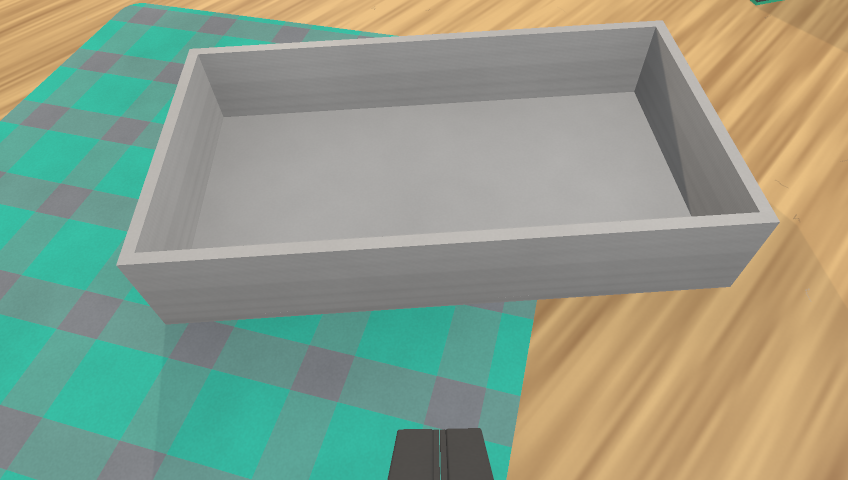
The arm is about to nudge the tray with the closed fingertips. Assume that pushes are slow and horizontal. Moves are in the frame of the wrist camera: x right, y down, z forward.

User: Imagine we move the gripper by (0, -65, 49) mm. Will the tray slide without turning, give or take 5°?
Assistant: Yes.

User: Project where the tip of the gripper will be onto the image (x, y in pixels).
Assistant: (435, 203)

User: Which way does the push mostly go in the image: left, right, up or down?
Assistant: up

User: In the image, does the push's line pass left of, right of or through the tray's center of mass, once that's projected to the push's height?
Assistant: Through it
